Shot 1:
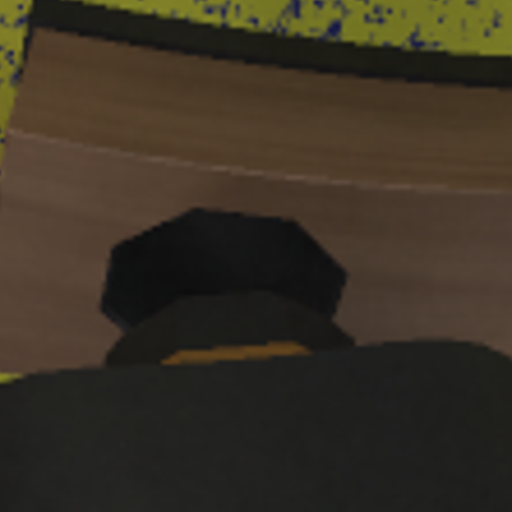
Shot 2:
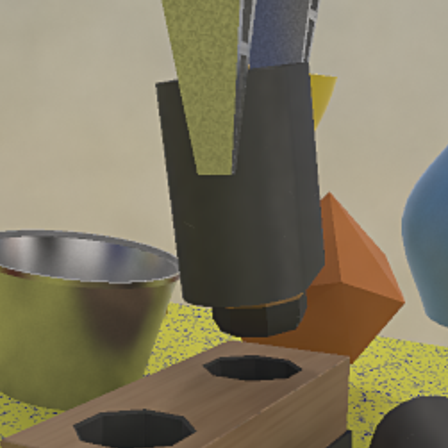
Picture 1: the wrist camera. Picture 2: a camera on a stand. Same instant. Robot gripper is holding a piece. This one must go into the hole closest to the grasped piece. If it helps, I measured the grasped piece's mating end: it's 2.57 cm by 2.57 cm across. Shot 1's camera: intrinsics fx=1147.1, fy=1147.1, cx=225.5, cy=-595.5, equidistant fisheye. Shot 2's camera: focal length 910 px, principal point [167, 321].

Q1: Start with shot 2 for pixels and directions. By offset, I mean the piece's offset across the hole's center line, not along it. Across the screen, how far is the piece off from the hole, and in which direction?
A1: 2.4 mm to the right
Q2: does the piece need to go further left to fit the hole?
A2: yes
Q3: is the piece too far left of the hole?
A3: no
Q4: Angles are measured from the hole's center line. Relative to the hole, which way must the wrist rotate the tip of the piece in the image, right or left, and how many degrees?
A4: Left, 7 degrees
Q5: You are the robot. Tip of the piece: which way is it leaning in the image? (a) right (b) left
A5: a
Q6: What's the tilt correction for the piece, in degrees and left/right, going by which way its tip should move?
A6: 7° left
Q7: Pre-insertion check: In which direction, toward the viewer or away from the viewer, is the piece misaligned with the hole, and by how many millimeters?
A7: Toward the viewer, 1.0 mm
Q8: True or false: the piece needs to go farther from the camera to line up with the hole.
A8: True
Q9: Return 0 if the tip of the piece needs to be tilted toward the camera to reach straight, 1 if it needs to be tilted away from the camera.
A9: 0
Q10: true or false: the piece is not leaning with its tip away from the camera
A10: false
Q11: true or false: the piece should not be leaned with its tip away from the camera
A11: true
